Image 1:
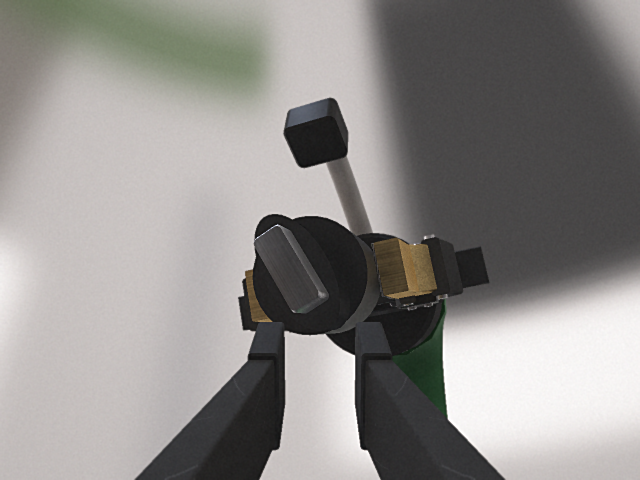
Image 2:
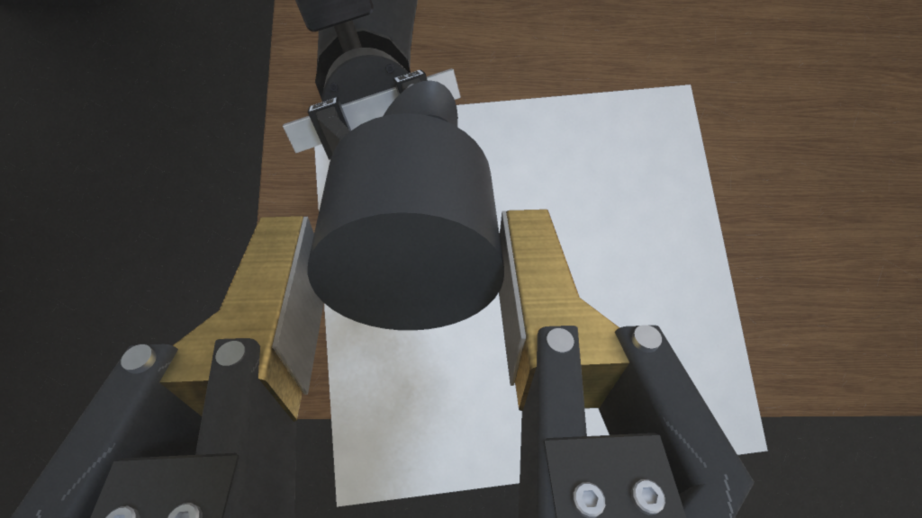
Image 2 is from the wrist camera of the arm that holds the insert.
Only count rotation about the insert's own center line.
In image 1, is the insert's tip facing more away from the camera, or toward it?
toward
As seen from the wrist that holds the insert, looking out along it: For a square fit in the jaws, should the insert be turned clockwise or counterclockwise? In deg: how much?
counterclockwise, 21°
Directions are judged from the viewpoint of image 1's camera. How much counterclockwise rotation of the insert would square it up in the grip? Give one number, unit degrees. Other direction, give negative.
-21
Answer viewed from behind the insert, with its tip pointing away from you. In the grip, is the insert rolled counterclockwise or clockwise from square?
clockwise
